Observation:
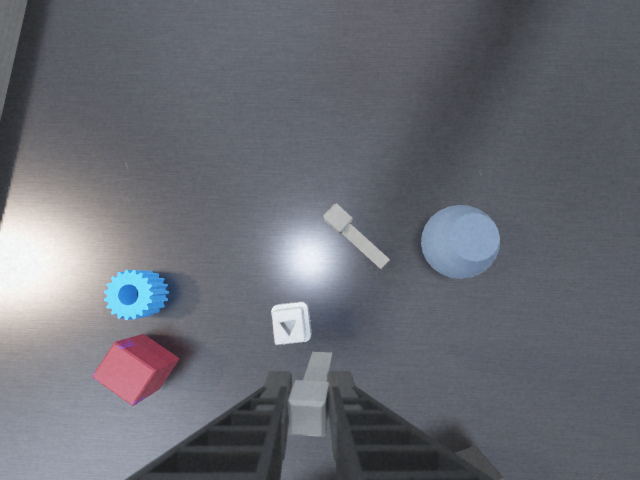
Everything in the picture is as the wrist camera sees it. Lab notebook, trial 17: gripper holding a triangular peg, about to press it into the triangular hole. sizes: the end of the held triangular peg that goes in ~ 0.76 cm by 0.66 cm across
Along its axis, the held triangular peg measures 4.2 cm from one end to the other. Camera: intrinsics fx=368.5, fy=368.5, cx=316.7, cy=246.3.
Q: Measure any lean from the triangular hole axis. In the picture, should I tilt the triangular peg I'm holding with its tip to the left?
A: Yes
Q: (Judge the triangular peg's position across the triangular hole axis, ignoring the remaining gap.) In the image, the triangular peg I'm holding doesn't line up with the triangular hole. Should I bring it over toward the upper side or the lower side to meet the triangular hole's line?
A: upper
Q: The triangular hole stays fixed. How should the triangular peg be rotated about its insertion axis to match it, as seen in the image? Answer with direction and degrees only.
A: counterclockwise 8 degrees
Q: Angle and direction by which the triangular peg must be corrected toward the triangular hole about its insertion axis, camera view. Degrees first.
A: 8° counterclockwise
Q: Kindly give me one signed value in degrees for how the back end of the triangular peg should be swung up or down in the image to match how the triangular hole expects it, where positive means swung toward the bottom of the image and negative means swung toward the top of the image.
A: -12°
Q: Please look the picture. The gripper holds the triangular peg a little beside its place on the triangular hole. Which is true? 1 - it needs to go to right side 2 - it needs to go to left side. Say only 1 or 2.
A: 2
